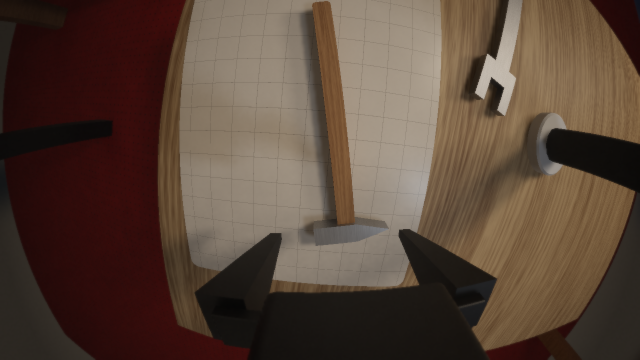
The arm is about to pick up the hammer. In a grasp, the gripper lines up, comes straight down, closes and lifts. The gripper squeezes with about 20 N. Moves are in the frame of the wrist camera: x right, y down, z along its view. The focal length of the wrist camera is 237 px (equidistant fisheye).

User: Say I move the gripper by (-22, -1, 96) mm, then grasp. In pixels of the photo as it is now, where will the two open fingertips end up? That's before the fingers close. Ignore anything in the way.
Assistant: (275, 213) and (349, 212)

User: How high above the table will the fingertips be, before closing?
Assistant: 9 mm

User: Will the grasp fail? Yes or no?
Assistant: Yes
